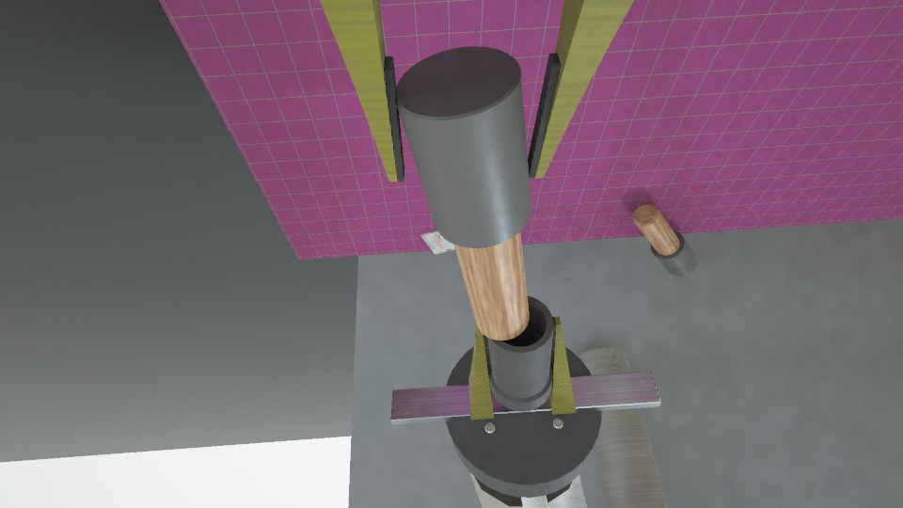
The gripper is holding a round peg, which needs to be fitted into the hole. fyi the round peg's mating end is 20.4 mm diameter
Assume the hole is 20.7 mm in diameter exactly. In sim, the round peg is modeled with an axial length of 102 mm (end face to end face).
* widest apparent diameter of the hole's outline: 55 px
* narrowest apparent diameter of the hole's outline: 47 px
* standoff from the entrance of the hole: 1.1 mm

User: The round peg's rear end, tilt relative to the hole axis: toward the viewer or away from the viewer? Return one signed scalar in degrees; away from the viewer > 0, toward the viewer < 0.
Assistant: -1

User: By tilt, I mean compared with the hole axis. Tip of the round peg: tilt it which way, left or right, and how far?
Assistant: 3° to the left

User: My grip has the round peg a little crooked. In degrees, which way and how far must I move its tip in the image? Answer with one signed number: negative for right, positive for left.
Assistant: 3°
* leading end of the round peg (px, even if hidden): (502, 319)
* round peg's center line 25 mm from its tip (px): (495, 281)
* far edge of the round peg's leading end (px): (501, 301)

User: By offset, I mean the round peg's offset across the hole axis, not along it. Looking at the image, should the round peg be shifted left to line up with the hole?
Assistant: No

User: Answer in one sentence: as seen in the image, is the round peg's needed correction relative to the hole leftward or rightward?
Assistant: Its needed correction is rightward.
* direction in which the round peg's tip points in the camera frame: [0.19, 0.63, 0.75]
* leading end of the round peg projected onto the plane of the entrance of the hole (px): (502, 320)
